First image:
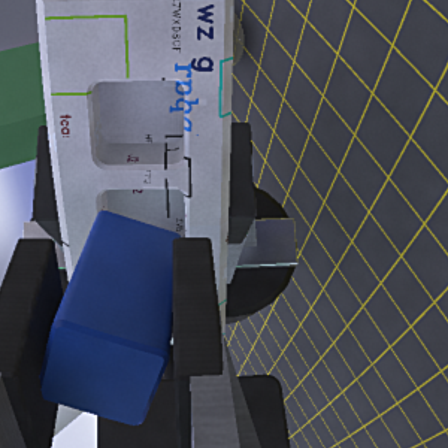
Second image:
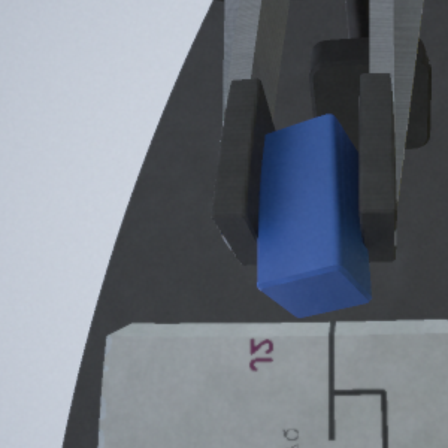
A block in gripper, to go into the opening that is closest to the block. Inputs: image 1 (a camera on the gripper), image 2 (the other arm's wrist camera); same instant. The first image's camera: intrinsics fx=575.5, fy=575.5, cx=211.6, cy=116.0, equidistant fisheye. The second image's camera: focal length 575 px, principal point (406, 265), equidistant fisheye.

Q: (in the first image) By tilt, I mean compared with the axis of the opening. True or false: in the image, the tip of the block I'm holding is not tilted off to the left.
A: True

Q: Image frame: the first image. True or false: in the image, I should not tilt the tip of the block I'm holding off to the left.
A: False

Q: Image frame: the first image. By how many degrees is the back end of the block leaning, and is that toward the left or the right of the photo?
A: 5°, toward the left.

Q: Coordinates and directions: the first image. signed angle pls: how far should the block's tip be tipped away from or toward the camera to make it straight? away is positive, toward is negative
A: -6°

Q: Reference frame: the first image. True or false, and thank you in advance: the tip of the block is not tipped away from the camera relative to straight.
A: False

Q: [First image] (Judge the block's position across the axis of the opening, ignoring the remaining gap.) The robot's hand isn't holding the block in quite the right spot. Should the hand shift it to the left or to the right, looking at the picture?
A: It should shift it to the right.

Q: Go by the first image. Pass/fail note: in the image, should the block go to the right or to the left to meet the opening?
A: To the right

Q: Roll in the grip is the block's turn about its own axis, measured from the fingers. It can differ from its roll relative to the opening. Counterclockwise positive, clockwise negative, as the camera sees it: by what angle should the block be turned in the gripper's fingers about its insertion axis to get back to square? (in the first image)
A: 19°

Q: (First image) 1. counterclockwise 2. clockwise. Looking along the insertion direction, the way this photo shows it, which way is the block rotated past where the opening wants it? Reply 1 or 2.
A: 2

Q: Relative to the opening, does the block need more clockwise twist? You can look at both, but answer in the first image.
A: No.

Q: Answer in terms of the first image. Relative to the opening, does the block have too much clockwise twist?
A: Yes.

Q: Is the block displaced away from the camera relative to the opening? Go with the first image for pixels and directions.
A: No
